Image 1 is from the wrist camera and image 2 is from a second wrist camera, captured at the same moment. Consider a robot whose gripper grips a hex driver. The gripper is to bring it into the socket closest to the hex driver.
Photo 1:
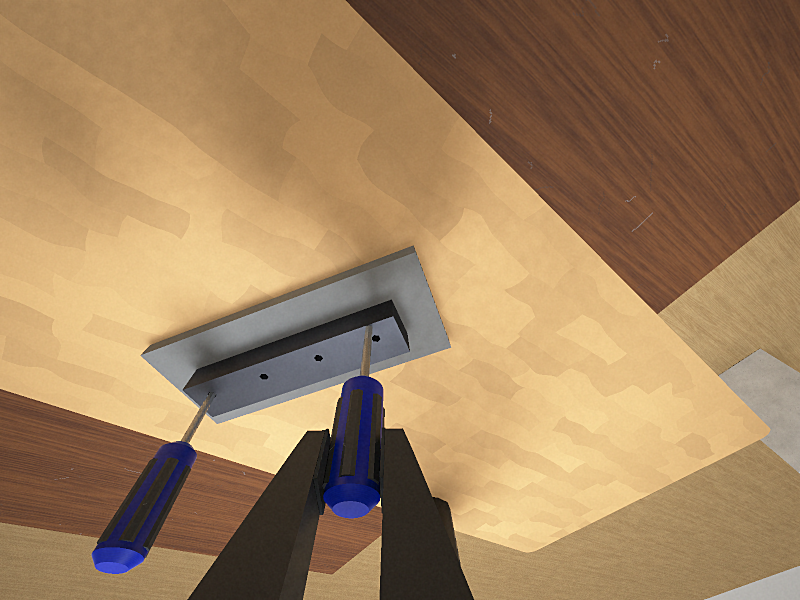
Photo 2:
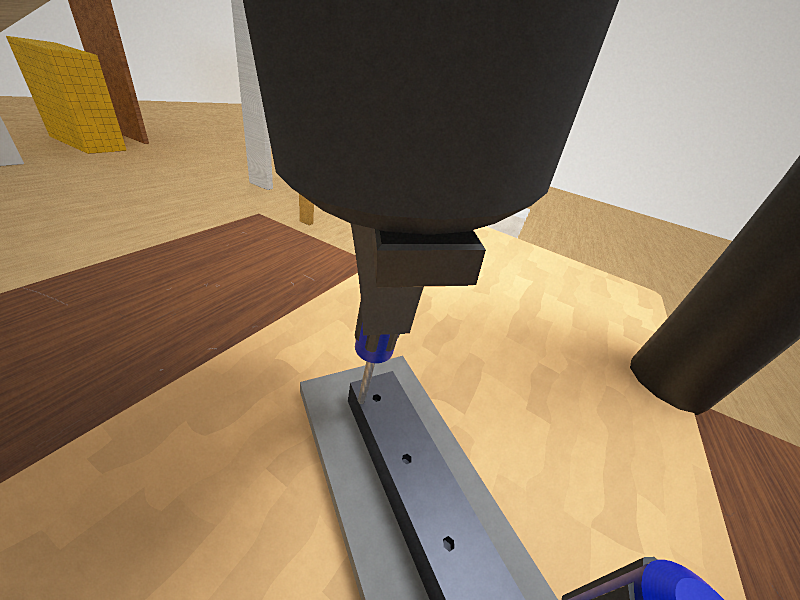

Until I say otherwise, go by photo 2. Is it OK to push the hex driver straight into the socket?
Not yet. Swing the hex driver's tail end 2° further from the camera, pivoting on its tip. Roll it 20° anticlockwise, as seen from its tail end. Shift the hex driver 7.2 mm to the right and 4.6 mm further from the camera. Then guide it straight in.

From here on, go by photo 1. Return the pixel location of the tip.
[369, 327]

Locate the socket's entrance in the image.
[375, 338]

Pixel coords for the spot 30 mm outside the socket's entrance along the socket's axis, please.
[376, 382]

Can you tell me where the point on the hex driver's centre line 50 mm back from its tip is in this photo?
[360, 414]

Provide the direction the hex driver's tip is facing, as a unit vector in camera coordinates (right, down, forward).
[-0.02, -0.54, 0.84]

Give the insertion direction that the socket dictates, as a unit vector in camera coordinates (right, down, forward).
[-0.07, -0.52, 0.85]

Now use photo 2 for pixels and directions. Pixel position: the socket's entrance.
[376, 397]

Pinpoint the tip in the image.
[361, 401]

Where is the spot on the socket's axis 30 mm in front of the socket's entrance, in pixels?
[386, 357]

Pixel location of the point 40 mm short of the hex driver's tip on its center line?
[374, 346]

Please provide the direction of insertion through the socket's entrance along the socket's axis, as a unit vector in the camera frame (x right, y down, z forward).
[-0.18, 0.79, 0.58]

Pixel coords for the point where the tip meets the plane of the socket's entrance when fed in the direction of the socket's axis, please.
[361, 403]

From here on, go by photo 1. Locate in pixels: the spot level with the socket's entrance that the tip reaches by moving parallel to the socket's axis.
[369, 326]

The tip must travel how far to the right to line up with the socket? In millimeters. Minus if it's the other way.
3.5
